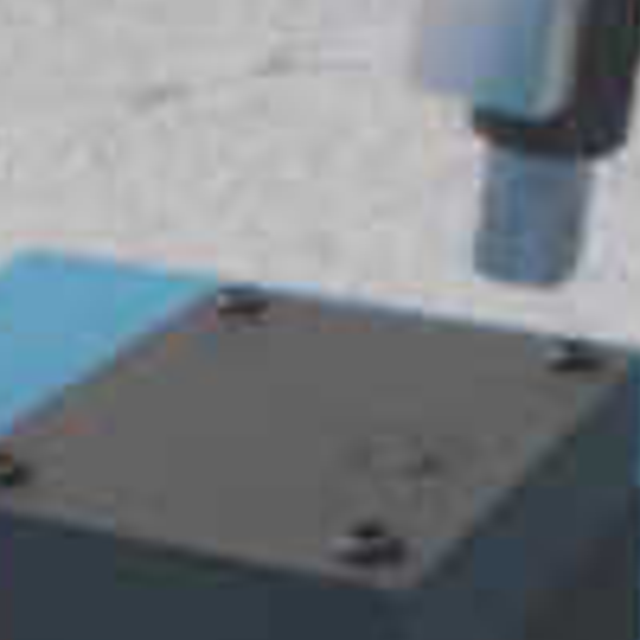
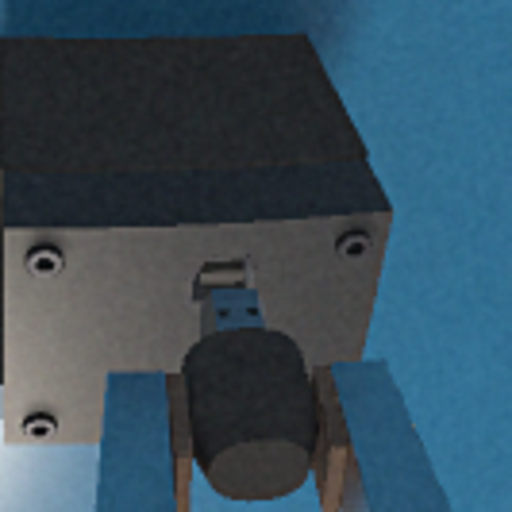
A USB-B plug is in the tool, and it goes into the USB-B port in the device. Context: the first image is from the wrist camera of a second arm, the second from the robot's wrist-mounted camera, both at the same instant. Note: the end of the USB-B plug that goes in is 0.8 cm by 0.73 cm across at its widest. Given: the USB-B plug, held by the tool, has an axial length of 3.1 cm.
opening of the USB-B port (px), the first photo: (407, 453)
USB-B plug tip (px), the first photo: (526, 274)
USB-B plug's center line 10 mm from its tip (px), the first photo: (544, 161)
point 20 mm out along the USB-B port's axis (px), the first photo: (403, 238)
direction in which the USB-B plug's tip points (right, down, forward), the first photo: [-0.12, 0.89, 0.44]
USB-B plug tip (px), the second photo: (232, 309)
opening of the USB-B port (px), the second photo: (222, 280)
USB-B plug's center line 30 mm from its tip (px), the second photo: (258, 463)
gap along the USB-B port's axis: 17 mm
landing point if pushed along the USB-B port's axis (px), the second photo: (209, 229)
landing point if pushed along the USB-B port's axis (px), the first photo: (525, 460)
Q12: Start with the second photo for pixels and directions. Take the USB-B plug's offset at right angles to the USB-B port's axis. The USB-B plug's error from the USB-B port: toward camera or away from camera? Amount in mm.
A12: Toward camera, 10 mm.
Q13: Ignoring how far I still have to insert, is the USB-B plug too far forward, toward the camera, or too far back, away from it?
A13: It's too far forward.
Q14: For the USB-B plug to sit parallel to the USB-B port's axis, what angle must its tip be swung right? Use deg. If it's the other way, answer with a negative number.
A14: -4
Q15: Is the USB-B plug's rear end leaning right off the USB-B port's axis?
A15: no
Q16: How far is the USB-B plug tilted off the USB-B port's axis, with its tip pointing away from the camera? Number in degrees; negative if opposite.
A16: 8
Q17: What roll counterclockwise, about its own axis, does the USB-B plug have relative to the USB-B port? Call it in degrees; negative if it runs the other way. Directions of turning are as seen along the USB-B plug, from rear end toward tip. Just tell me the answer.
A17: 2
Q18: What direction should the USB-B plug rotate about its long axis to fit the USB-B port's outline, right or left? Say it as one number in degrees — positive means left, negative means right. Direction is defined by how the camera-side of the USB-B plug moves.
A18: -2
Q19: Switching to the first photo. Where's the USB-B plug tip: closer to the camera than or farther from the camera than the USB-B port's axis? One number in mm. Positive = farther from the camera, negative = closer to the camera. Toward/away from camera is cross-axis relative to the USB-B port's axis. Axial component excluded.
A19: -2
